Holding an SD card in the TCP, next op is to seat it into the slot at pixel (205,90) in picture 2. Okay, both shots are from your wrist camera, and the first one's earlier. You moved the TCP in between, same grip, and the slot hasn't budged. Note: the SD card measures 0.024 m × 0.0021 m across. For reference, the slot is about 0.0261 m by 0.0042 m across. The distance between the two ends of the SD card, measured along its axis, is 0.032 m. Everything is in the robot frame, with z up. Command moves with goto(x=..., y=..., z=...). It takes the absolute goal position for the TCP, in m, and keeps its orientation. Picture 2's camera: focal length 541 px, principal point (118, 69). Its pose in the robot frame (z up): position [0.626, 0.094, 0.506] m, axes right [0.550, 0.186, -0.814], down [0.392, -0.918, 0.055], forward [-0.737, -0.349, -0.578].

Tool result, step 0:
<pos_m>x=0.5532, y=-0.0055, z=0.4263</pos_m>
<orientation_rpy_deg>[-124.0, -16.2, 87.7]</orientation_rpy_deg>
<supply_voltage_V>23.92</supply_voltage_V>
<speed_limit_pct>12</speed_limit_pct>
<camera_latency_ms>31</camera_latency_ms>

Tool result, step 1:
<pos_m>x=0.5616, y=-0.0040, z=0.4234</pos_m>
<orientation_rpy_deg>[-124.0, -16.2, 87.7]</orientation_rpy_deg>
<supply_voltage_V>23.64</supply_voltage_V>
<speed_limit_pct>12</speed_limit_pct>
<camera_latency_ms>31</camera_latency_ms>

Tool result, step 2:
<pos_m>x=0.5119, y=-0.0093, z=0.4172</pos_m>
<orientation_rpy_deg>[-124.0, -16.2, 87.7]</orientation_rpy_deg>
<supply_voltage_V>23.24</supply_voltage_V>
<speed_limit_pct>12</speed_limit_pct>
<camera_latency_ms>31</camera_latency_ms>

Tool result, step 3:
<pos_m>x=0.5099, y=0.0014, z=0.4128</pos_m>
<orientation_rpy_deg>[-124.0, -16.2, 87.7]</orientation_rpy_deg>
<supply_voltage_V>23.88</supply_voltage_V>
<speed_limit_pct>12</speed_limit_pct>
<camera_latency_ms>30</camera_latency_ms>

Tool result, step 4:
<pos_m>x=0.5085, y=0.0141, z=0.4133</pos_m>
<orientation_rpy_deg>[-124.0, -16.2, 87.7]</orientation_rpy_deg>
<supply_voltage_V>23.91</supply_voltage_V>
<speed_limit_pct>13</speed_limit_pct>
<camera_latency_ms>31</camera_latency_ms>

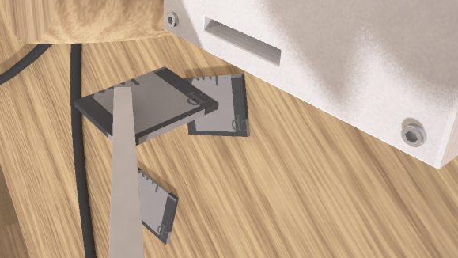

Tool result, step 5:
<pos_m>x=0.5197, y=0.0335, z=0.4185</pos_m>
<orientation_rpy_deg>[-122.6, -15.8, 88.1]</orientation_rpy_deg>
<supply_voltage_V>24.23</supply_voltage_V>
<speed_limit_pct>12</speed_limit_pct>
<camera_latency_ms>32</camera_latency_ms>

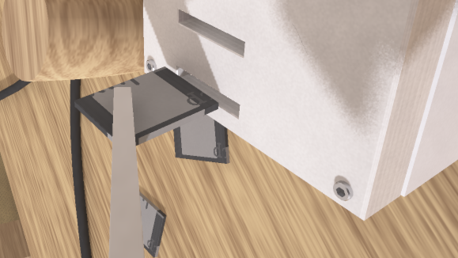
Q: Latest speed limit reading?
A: 12%

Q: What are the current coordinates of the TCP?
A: x=0.5197, y=0.0335, z=0.4185

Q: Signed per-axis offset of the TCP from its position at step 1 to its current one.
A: x=-0.0419, y=0.0375, z=-0.0049

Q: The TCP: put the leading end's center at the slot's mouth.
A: goto(x=0.5244, y=0.0341, z=0.4170)

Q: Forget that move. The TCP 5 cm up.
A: goto(x=0.5197, y=0.0335, z=0.4685)
